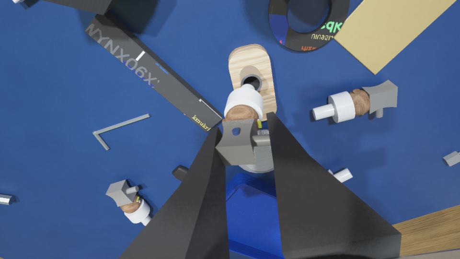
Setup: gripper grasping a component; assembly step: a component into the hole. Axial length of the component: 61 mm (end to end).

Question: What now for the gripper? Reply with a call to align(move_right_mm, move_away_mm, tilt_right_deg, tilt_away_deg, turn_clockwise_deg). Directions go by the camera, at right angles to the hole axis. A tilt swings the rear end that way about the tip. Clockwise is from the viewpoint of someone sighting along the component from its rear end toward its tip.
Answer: align(3.3, -1.1, 11, -5, 0)
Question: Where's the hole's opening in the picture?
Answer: [251, 84]
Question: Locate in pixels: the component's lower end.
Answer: [247, 90]
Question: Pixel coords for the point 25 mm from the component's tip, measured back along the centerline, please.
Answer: [243, 112]
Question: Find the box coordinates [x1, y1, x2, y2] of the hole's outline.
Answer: [243, 76, 259, 91]
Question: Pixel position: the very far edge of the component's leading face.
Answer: [248, 95]
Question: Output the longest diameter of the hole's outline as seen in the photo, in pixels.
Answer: 16
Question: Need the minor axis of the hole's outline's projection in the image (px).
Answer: 15
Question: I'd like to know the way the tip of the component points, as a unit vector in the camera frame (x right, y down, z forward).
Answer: [0.15, -0.65, 0.74]
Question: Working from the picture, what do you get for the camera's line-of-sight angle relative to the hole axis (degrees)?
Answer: 25
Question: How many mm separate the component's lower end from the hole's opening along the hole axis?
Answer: 5.5 mm
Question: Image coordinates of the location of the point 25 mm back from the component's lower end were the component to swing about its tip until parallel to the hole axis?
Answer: [250, 108]
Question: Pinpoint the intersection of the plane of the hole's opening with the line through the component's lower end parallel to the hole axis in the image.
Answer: [247, 86]
